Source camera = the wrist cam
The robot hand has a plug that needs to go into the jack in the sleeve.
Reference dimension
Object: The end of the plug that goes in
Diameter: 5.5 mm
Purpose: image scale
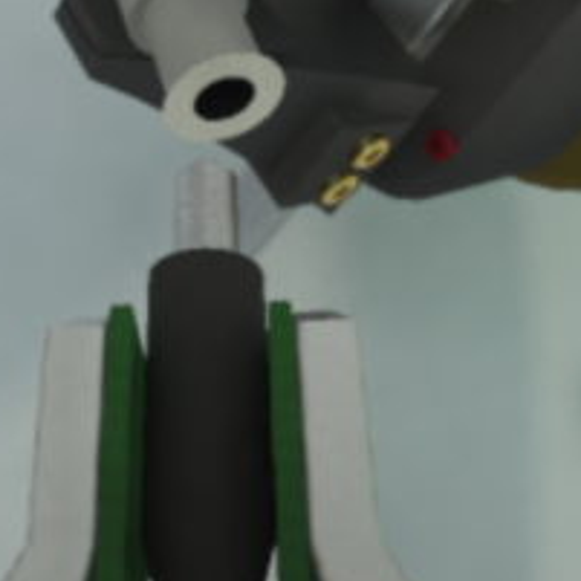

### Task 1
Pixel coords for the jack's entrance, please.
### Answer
(224, 98)

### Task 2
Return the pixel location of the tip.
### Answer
(205, 173)

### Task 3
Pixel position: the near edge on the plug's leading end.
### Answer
(200, 160)

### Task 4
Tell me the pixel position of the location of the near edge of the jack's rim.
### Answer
(217, 79)

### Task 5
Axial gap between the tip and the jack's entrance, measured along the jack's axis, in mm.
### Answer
7 mm

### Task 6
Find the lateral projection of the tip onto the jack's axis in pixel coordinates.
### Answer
(249, 157)

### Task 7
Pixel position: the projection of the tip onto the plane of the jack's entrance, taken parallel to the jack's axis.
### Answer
(182, 112)

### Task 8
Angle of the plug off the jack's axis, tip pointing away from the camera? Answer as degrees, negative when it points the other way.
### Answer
5

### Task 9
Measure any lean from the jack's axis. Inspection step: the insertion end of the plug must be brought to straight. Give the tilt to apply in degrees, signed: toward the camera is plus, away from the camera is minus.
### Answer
5°

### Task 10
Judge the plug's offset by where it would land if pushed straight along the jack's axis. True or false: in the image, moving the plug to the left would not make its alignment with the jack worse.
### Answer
False
